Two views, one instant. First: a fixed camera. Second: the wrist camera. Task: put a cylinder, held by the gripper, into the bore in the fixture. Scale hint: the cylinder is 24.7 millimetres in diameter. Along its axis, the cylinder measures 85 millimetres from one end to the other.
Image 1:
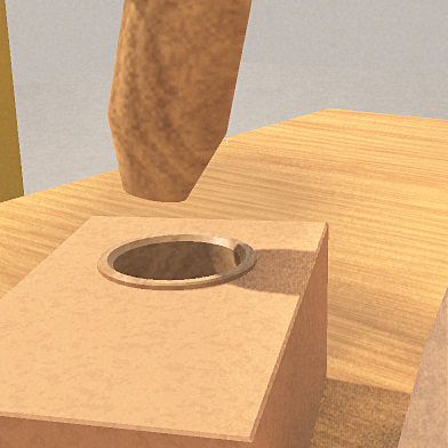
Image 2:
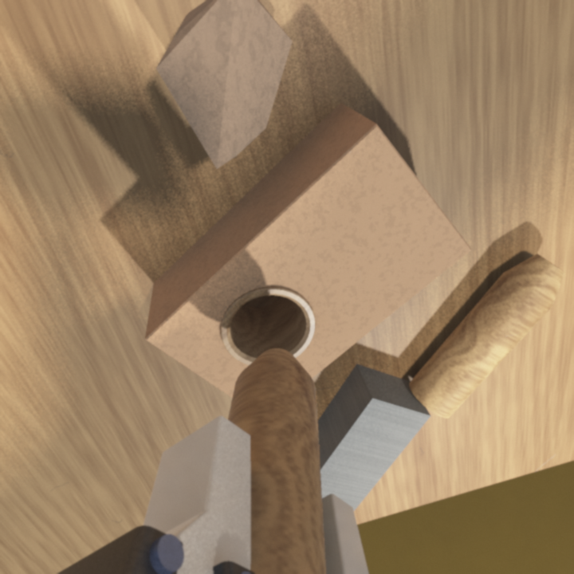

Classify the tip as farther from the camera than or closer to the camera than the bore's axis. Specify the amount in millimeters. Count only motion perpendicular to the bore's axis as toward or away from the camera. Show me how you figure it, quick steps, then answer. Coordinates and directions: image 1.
Image 1: tip at (155, 192), bore at (176, 255)
Image 2: tip at (277, 366), bore at (269, 330)
Let g be the gap along the axis, d the offset away from image 1's camera, and s the offset to the right in image 1
s ≈ -3.8 mm
In image 1 it looks 13.4 mm out along the axis: 0.95 g + 0.33 d = 13.4
In image 2 it looks -0.1 mm across the axis (right is positive): -0.67 d - 0.74 s = -0.1
Solving: g = 12.6 mm, d = 4.3 mm
Answer: Farther, 4.3 mm
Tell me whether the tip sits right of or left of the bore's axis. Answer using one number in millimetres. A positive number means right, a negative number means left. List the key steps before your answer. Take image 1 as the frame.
Tip at (155, 192), bore at (176, 255)
Gap along the axis ≈ 12.7 mm
Pushed straight in, it lands at (157, 250)
Its miss has a component of 17.9 px left
Scale that way ≈ 4.72 px/mm
Offset = 17.9 / 4.72 = 3.8 mm
Answer: -3.8
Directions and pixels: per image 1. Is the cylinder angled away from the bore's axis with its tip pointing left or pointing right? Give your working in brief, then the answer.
Tip at (155, 192)
30 mm back along its center line: (179, 48)
If it were straight, that would be at (147, 47)
The difference has a component of 31.8 px right
At about 5.03 px/mm, that's 31.8 / 5.03 = 6.3 mm
Its rear end leans asin(6.3 / 30) = 12° that way, so its tip points left
Answer: Left
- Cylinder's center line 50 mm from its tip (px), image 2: (268, 484)
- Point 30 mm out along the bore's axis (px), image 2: (282, 388)
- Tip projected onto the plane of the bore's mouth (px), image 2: (271, 343)
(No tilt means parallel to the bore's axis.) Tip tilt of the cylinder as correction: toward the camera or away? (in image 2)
As correction, the tip should be tilted 8° toward the camera.
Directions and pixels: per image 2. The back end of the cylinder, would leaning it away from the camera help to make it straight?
Yes
